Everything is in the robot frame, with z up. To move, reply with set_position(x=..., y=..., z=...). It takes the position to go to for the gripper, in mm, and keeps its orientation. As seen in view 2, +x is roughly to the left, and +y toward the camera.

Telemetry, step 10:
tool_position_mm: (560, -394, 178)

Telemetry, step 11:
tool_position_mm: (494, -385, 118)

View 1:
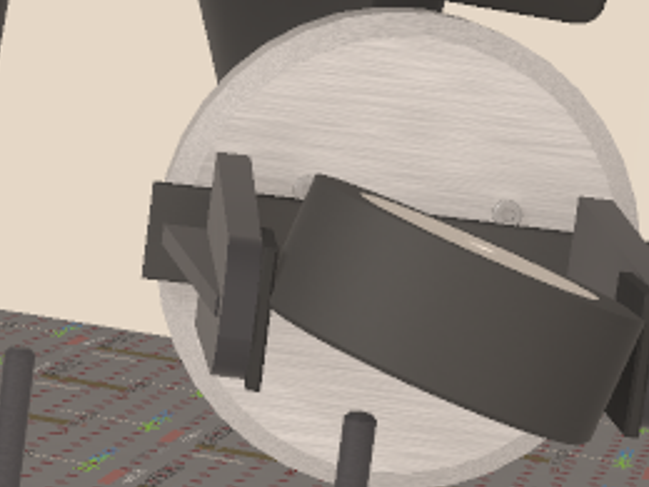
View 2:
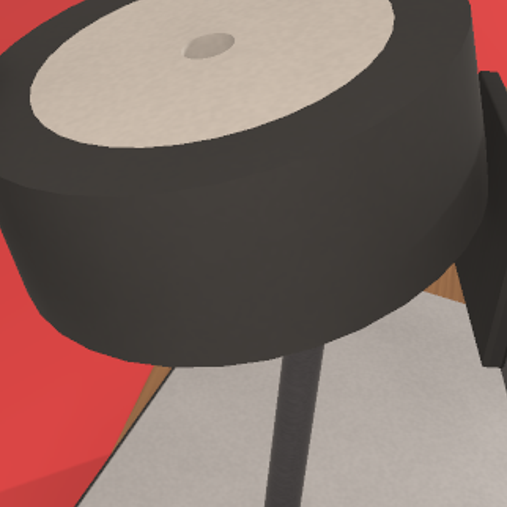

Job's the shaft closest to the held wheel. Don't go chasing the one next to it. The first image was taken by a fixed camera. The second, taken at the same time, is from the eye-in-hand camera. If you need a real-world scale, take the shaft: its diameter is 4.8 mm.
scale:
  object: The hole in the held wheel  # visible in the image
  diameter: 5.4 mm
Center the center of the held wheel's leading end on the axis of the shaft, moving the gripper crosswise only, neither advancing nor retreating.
set_position(x=486, y=-385, z=118)
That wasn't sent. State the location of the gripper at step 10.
(560, -394, 178)
